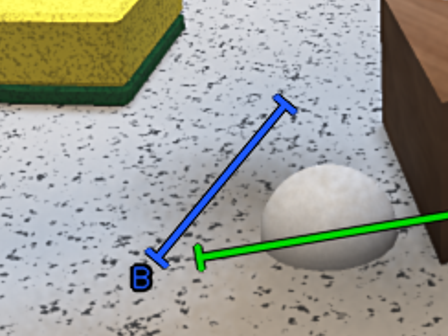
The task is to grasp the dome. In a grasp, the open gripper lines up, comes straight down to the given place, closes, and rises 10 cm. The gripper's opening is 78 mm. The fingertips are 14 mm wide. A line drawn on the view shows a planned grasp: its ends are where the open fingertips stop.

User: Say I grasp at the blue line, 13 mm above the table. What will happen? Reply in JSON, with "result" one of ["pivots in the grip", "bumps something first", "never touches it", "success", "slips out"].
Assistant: {"result": "never touches it"}
